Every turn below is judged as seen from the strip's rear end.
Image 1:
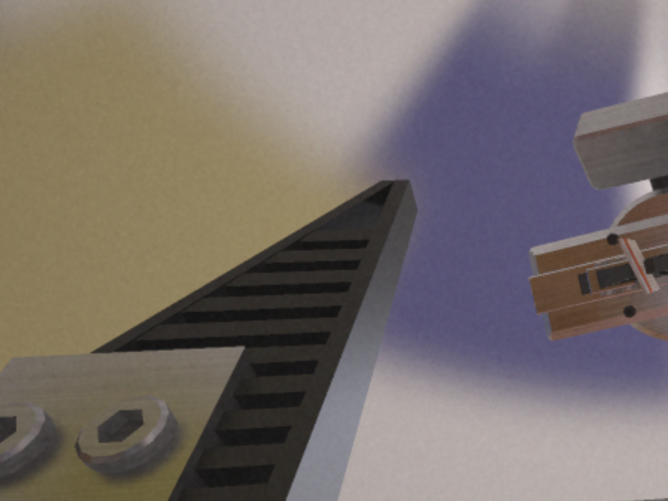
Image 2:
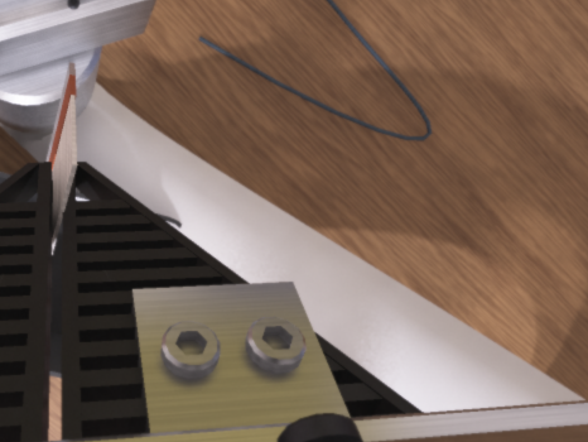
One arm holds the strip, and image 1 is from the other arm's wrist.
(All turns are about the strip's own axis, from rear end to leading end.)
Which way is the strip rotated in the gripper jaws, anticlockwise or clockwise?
clockwise
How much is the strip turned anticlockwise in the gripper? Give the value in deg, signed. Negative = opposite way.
-14
